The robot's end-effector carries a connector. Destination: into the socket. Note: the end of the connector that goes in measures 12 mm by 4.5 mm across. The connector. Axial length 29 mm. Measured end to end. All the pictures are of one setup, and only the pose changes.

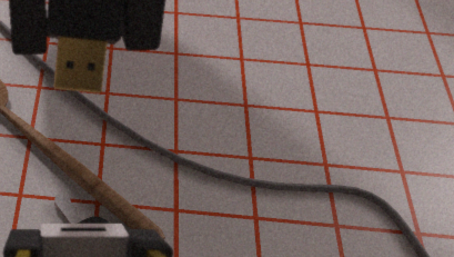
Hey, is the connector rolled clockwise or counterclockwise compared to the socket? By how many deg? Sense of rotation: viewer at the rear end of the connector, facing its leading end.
2.0 degrees counterclockwise
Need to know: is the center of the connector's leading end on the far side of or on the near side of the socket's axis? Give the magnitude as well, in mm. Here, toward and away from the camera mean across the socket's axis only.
0.6 mm to the far side
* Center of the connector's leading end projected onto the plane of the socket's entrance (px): (75, 228)
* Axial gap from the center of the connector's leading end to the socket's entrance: 35.9 mm

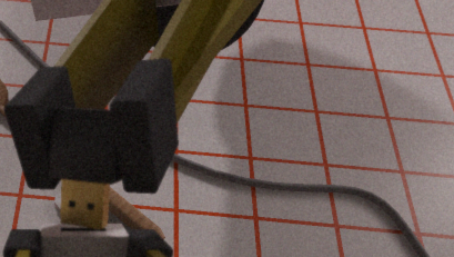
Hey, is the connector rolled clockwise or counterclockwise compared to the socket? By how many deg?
26.9 degrees clockwise
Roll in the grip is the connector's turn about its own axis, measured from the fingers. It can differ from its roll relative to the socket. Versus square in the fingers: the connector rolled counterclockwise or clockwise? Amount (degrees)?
0.1 degrees clockwise
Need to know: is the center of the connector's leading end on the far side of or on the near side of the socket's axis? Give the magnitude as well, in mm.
4.0 mm to the near side
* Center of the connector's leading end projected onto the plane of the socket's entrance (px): (83, 232)
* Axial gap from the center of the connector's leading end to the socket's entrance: 2.2 mm

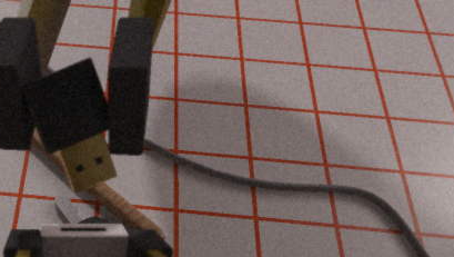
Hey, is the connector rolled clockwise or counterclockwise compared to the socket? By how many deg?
5.9 degrees counterclockwise
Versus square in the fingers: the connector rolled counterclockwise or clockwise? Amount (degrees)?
19.1 degrees counterclockwise
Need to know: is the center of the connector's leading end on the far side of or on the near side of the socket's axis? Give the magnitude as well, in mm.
2.1 mm to the near side
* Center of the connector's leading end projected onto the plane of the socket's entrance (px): (93, 231)
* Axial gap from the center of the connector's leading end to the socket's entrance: 12.8 mm

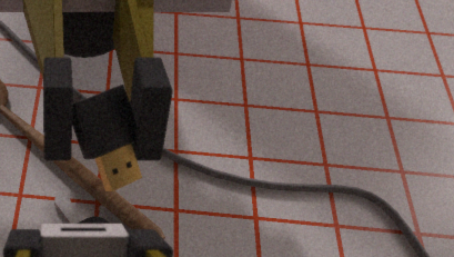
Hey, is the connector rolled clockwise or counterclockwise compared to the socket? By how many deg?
23.3 degrees counterclockwise
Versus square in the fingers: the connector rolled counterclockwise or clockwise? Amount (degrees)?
23.4 degrees counterclockwise
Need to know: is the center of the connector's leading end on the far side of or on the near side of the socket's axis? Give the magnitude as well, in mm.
32.7 mm to the far side
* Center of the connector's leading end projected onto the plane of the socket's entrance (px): (123, 208)
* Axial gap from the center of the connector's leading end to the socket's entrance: 7.6 mm

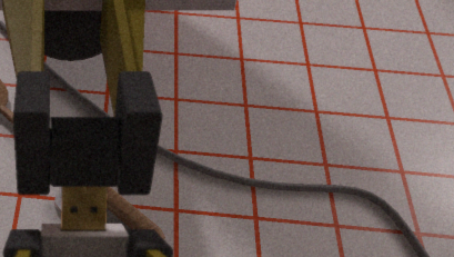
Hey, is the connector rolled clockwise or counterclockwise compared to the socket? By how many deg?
0.0 degrees
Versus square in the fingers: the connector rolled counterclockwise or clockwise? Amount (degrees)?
0.0 degrees
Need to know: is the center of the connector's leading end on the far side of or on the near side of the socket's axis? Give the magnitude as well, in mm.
0.0 mm
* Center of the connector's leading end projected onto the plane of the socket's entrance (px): (83, 229)
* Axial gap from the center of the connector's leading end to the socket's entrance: 0.2 mm

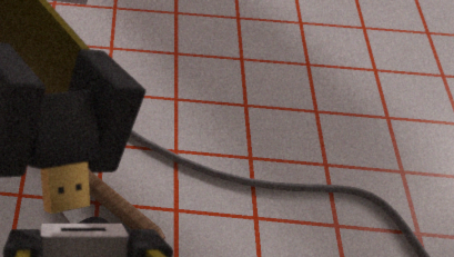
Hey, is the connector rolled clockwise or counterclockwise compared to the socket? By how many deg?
28.3 degrees counterclockwise
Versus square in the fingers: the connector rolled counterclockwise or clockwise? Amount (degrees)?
0.0 degrees
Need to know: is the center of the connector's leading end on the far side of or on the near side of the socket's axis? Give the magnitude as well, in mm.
1.9 mm to the near side
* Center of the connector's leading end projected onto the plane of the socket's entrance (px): (67, 230)
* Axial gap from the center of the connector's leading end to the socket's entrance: 6.0 mm

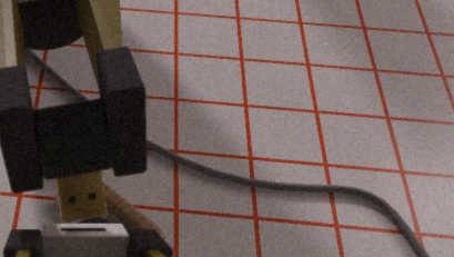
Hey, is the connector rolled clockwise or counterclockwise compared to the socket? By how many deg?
3.7 degrees counterclockwise
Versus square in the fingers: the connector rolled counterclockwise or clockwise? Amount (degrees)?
3.9 degrees counterclockwise
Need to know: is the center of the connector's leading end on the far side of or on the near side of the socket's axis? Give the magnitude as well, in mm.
1.9 mm to the near side
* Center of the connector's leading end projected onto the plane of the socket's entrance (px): (83, 231)
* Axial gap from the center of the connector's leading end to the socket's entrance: 3.8 mm
